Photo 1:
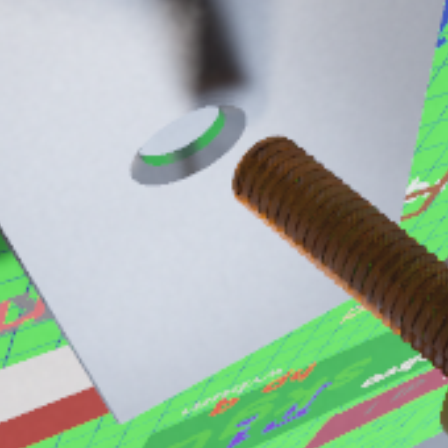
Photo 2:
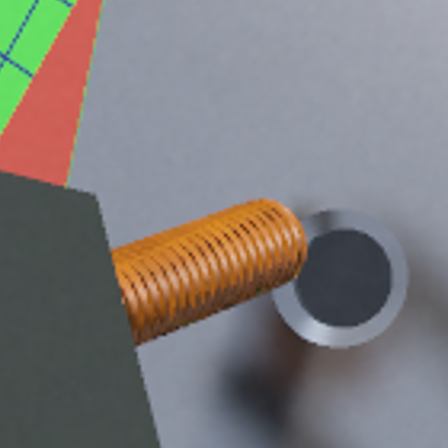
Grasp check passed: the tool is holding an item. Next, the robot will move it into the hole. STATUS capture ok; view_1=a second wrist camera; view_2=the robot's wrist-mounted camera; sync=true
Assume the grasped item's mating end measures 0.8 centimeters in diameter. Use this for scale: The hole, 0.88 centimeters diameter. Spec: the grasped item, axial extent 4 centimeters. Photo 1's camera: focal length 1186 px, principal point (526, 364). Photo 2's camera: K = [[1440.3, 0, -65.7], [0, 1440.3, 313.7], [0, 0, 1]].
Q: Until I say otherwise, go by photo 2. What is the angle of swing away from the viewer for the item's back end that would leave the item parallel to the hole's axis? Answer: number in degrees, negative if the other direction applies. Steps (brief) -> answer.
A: Tip at (269, 241)
10 mm back along its center line: (199, 269)
If it were straight, that would be at (226, 238)
The difference has a component of 28.0 px away from the viewer
At about 11.57 px/mm, that's 28.0 / 11.57 = 2.4 mm
Its back end leans asin(2.4 / 10) = 14° that way, so its tip points toward the viewer
=> -14
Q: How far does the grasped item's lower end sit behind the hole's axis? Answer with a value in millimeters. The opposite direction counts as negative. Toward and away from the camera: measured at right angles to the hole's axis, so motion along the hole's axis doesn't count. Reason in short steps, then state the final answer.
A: Photo 2: tip at (269, 241), hole at (337, 278)
Photo 1: tip at (262, 168), hole at (189, 146)
Let g be the gap along the axis, d the offset away from photo 2's camera, and s the offset downward in photo 2
s ≈ -2.8 mm
In photo 2 it looks 5.7 mm out along the axis: 0.3 g + 0.95 d + 0.03 s = 5.7
In photo 1 it looks 5.1 mm out along the axis: 0.91 g + 0.01 d - 0.42 s = 5.1
Solving: g = 4.3 mm, d = 4.7 mm
=> 4.7
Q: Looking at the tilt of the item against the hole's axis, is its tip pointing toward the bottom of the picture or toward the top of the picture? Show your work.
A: Tip at (269, 241)
10 mm back along its center line: (199, 269)
If it were straight, that would be at (226, 238)
The difference has a component of 32.1 px toward the bottom of the picture
At about 12.3 px/mm, that's 32.1 / 12.3 = 2.6 mm
Its back end leans asin(2.6 / 10) = 15° that way, so its tip points toward the top of the picture
=> Up
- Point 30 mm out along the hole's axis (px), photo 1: (358, 412)
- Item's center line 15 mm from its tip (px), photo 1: (368, 256)
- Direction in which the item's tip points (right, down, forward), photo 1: [-0.73, -0.59, 0.35]
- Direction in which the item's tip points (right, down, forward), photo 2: [0.73, -0.26, 0.64]
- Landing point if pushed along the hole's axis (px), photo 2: (287, 243)
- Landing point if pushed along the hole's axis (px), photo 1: (239, 132)
